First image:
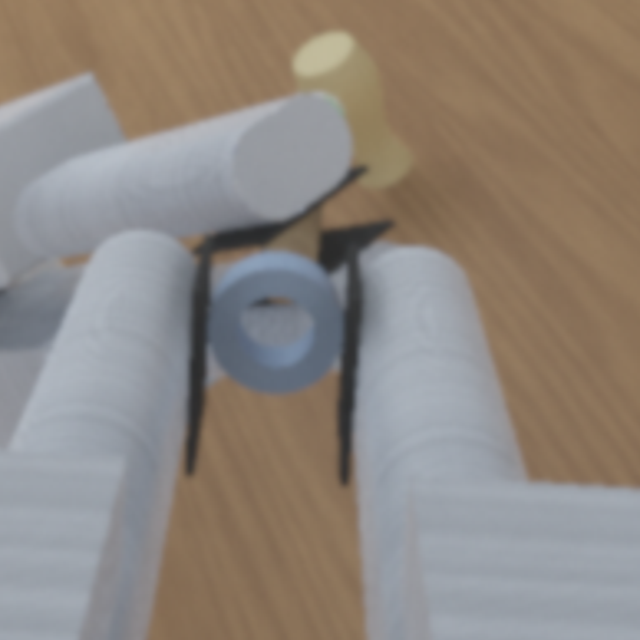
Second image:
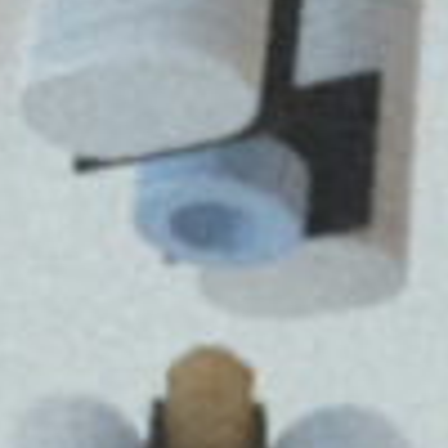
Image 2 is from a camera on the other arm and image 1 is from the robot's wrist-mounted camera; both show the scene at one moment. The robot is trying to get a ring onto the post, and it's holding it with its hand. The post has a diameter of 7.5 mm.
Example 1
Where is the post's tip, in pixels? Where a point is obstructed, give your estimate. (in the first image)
(283, 279)

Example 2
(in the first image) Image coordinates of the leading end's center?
(276, 312)

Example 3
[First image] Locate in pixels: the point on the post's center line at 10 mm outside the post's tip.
(277, 306)

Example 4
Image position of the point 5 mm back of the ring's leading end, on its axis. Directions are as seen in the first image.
(275, 330)

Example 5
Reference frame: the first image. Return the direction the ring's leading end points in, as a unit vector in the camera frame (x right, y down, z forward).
[0.03, -0.26, 0.96]

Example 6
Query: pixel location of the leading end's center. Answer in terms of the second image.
(216, 227)

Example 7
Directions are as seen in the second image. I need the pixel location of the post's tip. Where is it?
(211, 354)

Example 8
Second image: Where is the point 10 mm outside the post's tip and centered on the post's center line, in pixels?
(215, 251)

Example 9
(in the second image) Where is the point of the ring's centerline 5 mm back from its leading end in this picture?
(221, 179)

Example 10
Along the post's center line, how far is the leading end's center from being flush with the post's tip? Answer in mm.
12.4 mm

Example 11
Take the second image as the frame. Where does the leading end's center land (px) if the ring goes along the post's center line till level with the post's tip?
(210, 355)

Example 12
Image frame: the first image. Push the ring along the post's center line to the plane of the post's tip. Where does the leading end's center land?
(283, 279)

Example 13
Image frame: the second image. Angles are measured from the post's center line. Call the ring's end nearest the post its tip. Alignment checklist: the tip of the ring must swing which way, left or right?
right

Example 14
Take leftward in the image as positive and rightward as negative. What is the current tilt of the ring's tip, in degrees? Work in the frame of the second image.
4°
